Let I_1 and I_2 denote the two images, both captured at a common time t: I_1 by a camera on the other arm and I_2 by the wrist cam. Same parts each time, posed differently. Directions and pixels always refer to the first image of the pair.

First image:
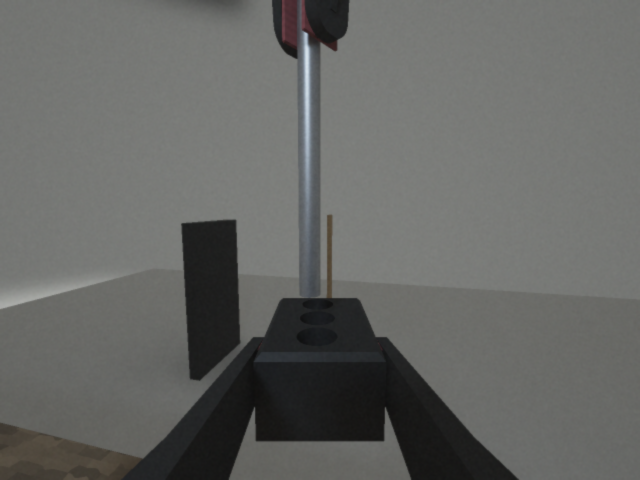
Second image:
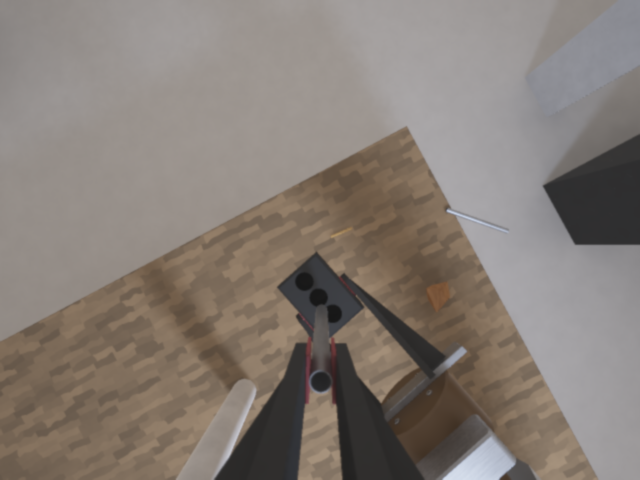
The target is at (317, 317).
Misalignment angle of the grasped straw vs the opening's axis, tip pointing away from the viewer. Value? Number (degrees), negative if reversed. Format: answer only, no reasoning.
-0.1
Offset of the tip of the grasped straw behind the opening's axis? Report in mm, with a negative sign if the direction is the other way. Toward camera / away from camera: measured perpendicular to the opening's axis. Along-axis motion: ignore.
-7
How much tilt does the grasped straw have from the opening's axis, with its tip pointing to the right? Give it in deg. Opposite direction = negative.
0.0
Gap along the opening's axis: 13 mm

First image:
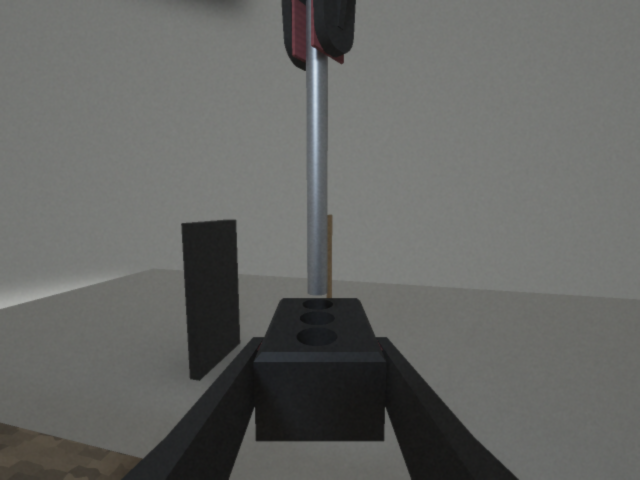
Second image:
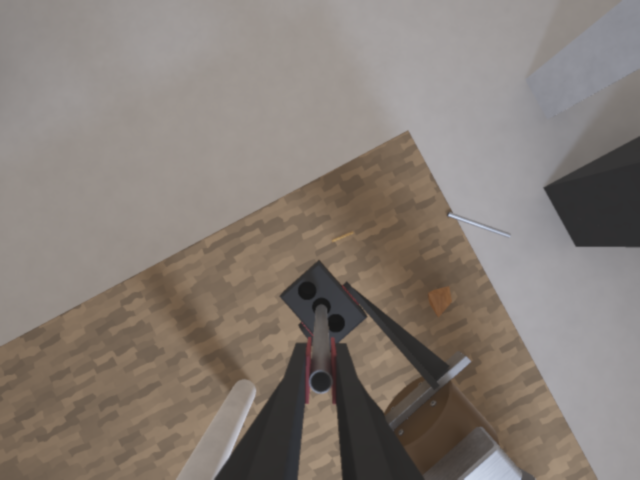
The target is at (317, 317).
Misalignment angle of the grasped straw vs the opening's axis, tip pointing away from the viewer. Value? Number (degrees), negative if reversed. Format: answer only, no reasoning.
0.0
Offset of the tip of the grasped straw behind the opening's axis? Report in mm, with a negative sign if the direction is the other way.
0
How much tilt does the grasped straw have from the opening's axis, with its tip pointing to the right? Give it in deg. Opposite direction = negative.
0.0
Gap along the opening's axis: 12 mm
